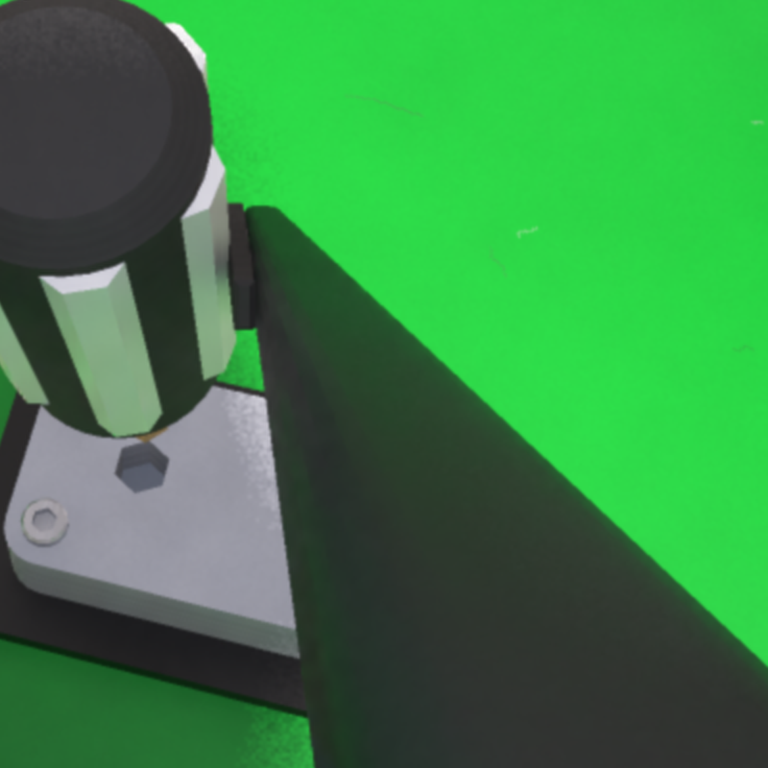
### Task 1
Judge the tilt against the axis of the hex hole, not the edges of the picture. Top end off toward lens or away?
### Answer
toward
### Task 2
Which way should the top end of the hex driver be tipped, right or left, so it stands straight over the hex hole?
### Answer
It should be tipped right.
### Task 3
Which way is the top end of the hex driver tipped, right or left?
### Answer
It's tipped left.
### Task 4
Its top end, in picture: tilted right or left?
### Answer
left
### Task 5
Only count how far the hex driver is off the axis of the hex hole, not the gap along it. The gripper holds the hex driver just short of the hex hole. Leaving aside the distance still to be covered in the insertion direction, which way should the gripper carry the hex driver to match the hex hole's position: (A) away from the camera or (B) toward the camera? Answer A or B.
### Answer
B
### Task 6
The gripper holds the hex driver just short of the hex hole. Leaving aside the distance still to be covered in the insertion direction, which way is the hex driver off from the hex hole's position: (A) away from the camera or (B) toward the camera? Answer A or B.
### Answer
A
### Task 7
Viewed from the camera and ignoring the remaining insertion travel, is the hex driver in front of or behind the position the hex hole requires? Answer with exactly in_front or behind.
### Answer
behind
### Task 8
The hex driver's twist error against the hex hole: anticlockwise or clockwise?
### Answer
The twist error is anticlockwise.
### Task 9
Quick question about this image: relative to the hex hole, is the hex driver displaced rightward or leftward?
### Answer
It's displaced rightward.
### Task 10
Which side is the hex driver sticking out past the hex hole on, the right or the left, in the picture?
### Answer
right
